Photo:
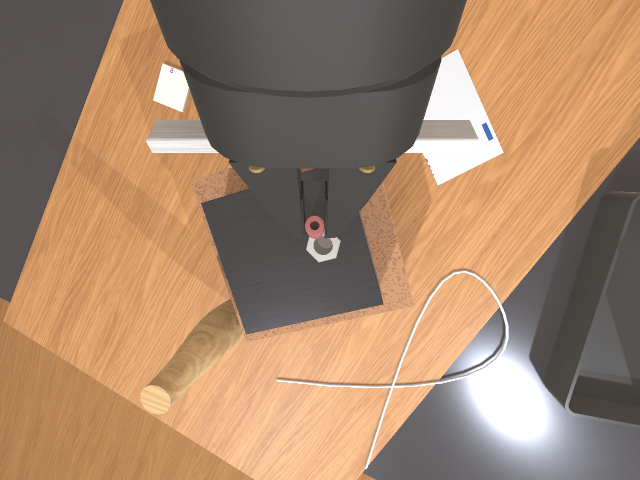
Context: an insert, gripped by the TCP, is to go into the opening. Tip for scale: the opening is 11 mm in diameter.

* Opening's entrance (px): (323, 245)
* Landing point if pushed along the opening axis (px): (315, 230)
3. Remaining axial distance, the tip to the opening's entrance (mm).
Unclear when looking along the axis: probably 0 to 7 mm. A look from the side would settle it.
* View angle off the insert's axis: 5°
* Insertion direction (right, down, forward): [0.12, -0.19, 0.97]
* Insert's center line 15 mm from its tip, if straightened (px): (311, 235)
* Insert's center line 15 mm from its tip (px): (315, 228)
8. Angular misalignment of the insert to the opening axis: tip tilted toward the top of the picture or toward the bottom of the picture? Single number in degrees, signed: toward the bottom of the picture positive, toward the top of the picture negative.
14
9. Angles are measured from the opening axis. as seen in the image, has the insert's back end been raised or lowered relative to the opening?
it's been raised.
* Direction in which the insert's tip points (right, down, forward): [0.00, 0.05, 1.00]
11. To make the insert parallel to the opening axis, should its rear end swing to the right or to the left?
Left
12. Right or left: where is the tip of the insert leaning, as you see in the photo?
left
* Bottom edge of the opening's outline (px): (323, 255)
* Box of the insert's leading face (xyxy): [307, 222, 323, 238]
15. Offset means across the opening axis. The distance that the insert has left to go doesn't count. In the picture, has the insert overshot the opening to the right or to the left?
It has overshot to the left.
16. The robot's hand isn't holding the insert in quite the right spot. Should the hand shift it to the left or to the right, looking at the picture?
It should shift it to the right.
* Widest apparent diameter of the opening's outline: 20 px
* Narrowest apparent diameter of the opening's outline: 19 px
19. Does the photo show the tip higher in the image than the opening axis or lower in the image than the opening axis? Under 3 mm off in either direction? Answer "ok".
Higher
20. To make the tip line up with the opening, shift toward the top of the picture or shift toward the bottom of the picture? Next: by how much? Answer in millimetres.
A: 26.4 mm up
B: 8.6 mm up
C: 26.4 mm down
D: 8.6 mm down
D
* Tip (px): (315, 230)
